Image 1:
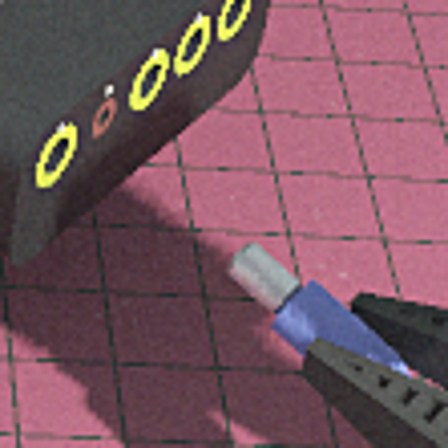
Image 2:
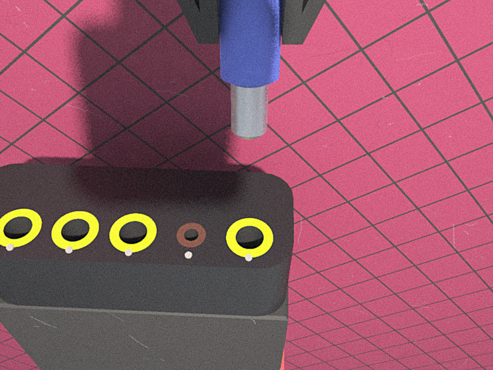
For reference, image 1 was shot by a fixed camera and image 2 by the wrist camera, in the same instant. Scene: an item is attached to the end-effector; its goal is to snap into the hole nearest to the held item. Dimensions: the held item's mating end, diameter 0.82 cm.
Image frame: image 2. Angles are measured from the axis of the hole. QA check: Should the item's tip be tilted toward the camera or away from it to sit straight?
The tip should be tilted 18.3° away from the camera.

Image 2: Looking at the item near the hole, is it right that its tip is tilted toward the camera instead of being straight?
Yes

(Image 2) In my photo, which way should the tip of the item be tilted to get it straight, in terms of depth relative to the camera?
Away from the camera

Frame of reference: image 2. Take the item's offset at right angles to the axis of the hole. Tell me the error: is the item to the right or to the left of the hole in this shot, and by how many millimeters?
To the left, 1 millimeter

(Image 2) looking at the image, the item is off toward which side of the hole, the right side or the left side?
the left side
